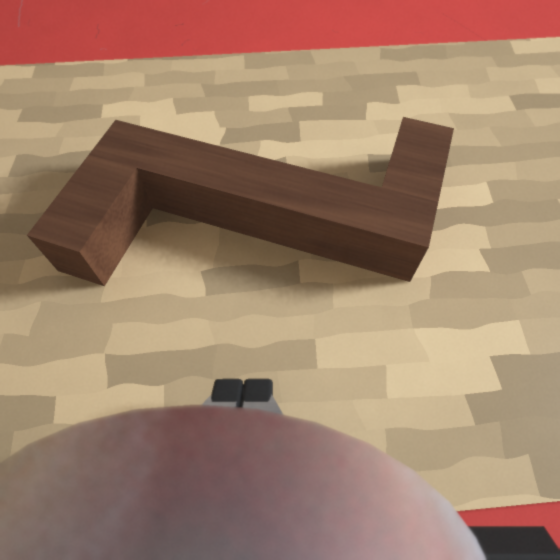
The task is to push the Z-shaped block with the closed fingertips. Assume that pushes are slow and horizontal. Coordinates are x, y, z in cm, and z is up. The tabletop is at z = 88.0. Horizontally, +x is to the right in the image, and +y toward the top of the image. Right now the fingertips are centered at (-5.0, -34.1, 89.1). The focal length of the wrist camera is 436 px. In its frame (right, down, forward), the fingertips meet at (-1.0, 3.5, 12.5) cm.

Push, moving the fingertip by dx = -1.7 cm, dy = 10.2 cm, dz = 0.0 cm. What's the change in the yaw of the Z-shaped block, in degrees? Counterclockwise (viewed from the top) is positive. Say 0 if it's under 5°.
-26
